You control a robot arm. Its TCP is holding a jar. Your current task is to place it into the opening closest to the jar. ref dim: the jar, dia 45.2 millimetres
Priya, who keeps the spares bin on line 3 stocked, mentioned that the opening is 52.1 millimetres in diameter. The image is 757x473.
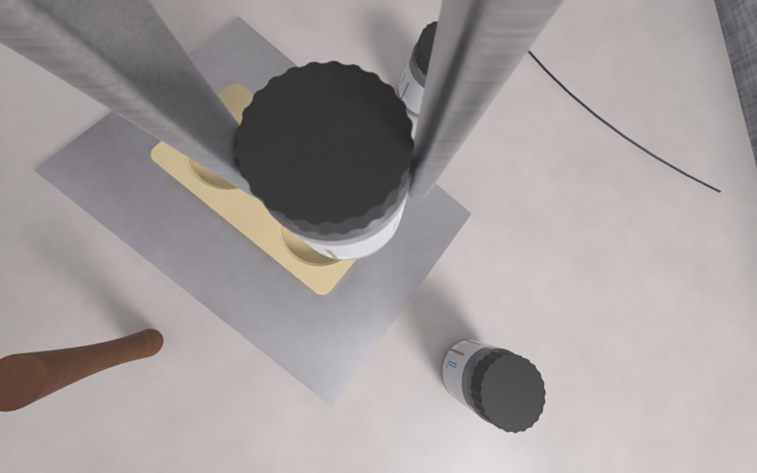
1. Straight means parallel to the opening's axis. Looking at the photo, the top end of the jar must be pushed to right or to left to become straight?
right
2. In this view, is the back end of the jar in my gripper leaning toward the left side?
Yes
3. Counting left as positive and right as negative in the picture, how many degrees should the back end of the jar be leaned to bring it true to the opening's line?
-12°
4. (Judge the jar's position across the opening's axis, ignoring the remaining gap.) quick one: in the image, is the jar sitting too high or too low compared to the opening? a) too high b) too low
b
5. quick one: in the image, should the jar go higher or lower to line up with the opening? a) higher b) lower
a
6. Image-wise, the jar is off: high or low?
Low
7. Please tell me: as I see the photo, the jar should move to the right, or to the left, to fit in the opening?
To the left
